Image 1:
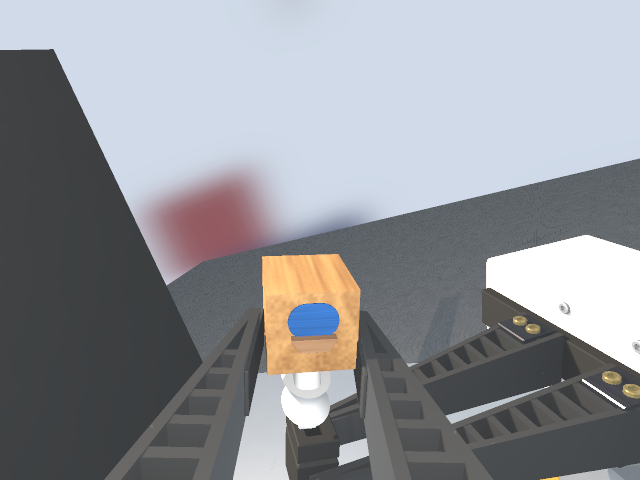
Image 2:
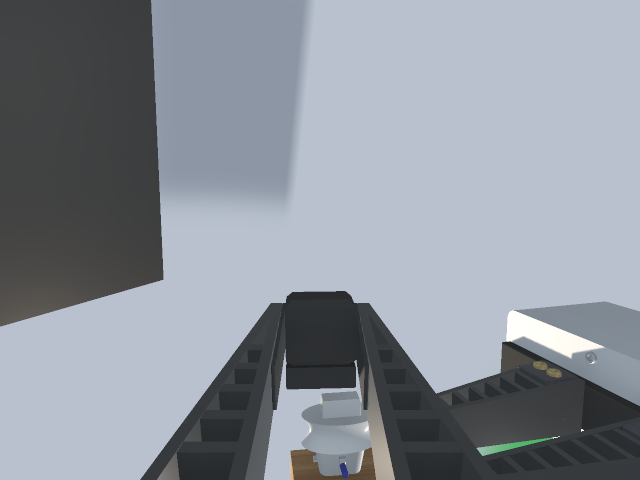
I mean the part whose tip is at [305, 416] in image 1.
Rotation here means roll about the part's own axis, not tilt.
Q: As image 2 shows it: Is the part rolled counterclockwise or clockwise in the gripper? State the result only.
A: Clockwise
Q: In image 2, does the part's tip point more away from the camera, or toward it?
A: Toward
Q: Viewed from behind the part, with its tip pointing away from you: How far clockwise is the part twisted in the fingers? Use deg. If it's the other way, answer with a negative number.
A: -8
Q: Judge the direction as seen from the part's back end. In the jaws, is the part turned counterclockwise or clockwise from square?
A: Counterclockwise
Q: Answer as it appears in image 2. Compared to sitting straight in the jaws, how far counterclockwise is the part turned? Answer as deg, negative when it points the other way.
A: -8
